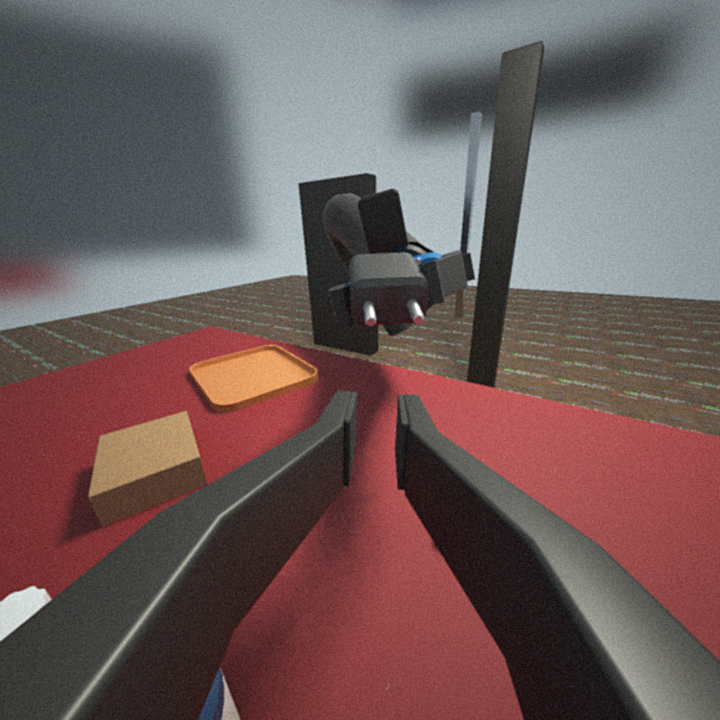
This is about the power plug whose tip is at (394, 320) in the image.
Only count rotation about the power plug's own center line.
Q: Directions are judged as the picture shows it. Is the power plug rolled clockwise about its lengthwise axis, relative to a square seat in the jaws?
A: yes

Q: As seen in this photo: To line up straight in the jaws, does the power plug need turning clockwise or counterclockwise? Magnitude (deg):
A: counterclockwise, 17.1°

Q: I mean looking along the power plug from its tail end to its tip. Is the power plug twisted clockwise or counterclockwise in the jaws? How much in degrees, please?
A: counterclockwise, 17.1°
